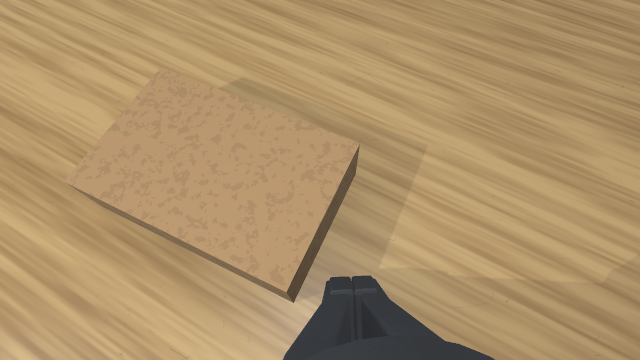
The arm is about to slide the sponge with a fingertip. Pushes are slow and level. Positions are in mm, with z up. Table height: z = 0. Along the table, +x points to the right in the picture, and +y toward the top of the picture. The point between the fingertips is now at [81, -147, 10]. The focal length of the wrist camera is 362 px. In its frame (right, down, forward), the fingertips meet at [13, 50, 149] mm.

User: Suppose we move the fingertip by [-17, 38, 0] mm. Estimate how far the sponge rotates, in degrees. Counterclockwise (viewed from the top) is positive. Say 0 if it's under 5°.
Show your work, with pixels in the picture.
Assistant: The push goes from [351, 301] to [311, 214].
In the picture, it goes mostly up.
The center of mass is at [223, 177]. Projected to the push's height, it's at [226, 182].
The push's line passes right of the center of mass.
Pushing up, right of the center of mass, turns it counterclockwise.
Answer: 11
